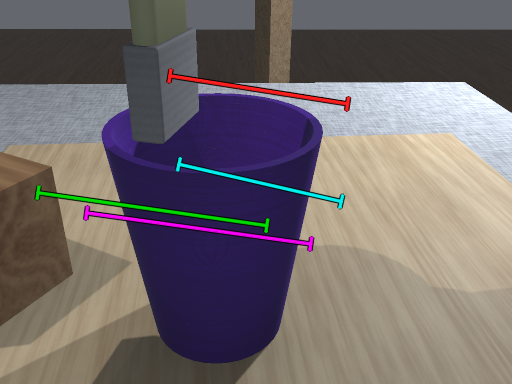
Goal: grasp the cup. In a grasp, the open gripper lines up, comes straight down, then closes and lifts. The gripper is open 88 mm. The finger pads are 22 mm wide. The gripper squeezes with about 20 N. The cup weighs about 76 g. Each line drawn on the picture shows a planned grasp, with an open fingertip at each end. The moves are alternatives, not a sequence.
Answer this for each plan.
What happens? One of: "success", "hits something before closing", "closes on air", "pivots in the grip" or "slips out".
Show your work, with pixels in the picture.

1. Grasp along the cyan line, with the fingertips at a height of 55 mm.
Open fingertips: [178, 164] and [341, 201]
Way in: clear.
The fingers overlap it by 42 mm from their tips.
They meet a corner or a slope.
That's too steep for friction to hold.
Answer: slips out

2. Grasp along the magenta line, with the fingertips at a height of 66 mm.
Open fingertips: [86, 212] and [310, 243]
Way in: clear.
The fingers overlap it by 31 mm from their tips.
Width at the pads: 75 mm
Once gripped, the pads press on it about 20° from head-on.
Weight: about 76 g
Center of mass: [217, 236], 28 mm horizontally from the middle of where it's gripped
The pads can hold that.
Answer: success
